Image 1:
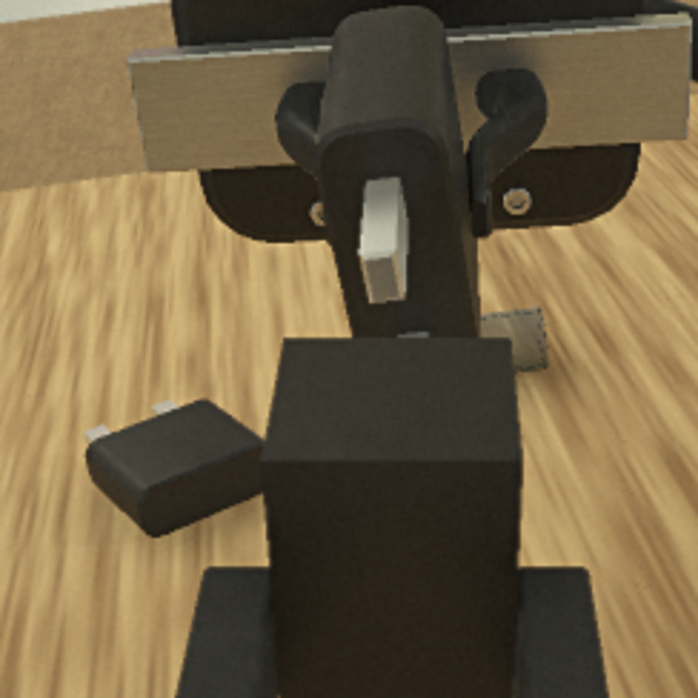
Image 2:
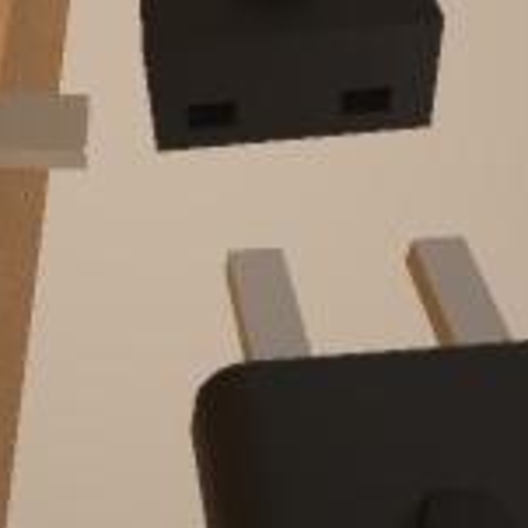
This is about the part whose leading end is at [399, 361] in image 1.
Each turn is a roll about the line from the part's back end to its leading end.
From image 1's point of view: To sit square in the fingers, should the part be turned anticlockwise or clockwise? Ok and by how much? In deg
clockwise, 5°
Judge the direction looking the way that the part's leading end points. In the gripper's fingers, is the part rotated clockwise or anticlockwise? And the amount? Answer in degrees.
clockwise, 5°
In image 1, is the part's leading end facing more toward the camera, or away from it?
toward
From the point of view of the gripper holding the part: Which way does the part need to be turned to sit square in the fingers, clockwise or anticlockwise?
anticlockwise
